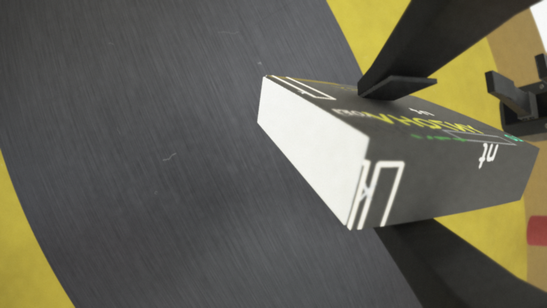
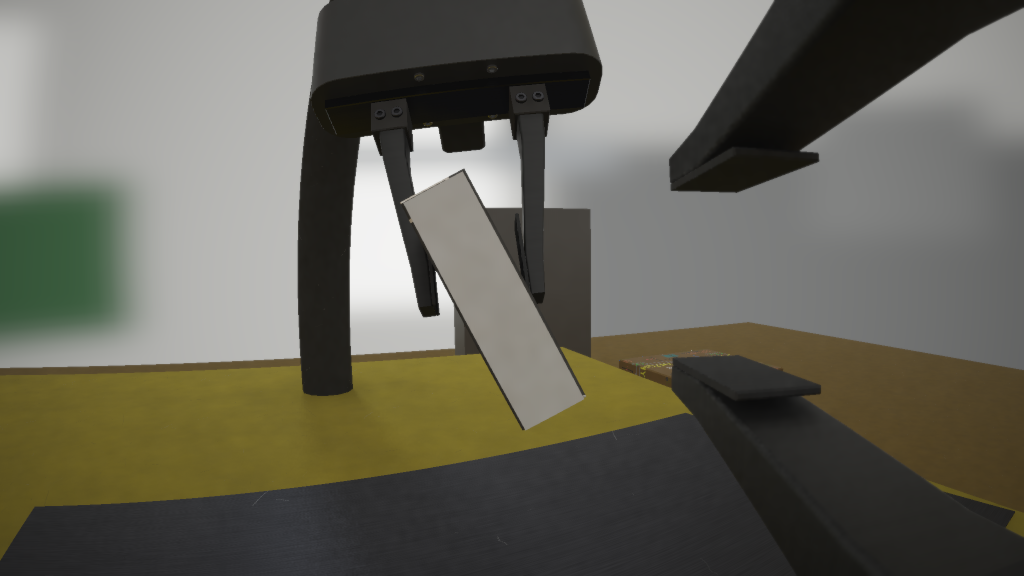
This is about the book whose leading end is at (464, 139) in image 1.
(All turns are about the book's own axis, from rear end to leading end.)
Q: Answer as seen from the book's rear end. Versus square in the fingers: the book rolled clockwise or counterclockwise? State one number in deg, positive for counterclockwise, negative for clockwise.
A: -21
